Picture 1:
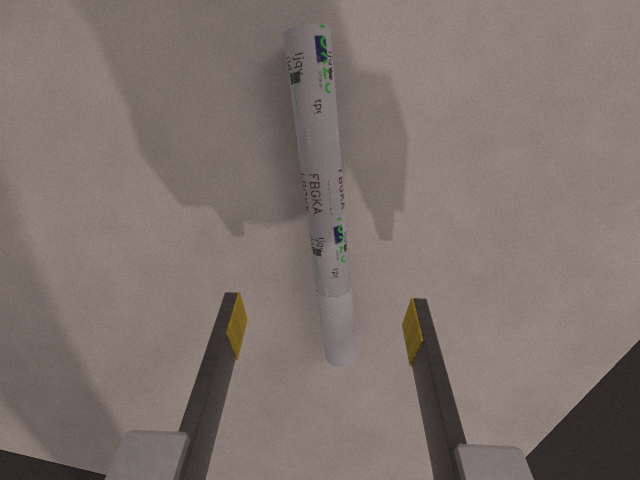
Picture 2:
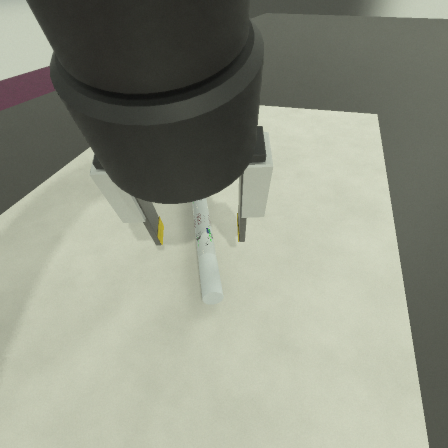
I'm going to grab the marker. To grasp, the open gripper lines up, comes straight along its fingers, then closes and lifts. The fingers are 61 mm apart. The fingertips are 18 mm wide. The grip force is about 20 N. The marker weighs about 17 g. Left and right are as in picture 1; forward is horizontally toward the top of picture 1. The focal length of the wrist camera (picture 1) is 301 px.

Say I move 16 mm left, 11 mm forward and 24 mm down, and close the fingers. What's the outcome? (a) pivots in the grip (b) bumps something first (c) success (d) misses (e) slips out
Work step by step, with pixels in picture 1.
Open fingertips: (219, 252) and (358, 256)
Their height above the table: 10 mm
Way in: clear.
The fingers overlap it by 10 mm from their tips.
Width at the pads: 15 mm
Once gripped, the pads press on it head-on.
Weight: about 17 g
Center of mass: (327, 227)
The pads can hold that.
Answer: c

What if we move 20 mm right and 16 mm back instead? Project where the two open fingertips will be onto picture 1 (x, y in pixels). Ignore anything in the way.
(298, 340) and (453, 346)

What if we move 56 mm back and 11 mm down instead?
(261, 390) and (387, 395)

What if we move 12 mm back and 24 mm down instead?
(260, 296) and (391, 301)

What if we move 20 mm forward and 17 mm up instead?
(222, 283) and (427, 289)

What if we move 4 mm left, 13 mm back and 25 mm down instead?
(252, 298) and (382, 302)
